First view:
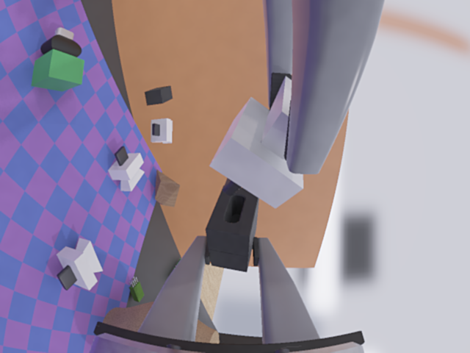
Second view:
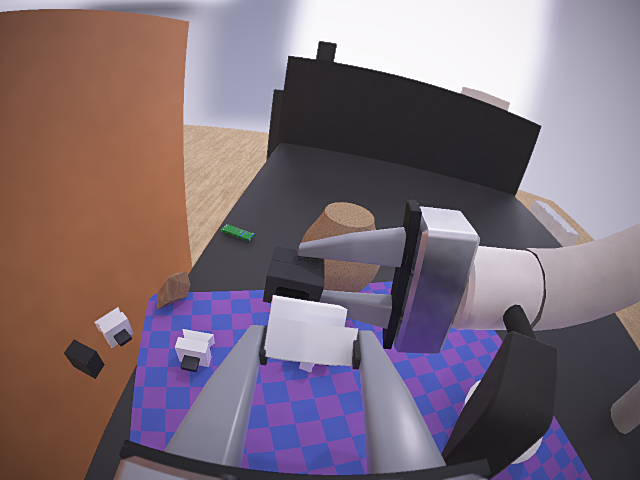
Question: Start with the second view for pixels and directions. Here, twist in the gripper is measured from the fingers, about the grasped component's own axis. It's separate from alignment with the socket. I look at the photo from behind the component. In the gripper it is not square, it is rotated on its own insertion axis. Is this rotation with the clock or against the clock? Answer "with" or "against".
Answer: with
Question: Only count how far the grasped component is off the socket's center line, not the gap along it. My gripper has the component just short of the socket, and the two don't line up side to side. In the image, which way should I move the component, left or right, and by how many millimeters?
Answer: Left, 5.0 mm
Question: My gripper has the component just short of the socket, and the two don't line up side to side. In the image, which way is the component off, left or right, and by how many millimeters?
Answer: Right, 5.0 mm
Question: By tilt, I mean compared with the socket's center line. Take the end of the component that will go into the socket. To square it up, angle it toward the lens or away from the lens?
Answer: Toward the lens
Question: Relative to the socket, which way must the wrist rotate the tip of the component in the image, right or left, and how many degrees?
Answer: Right, 7 degrees
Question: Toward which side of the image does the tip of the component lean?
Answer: Left
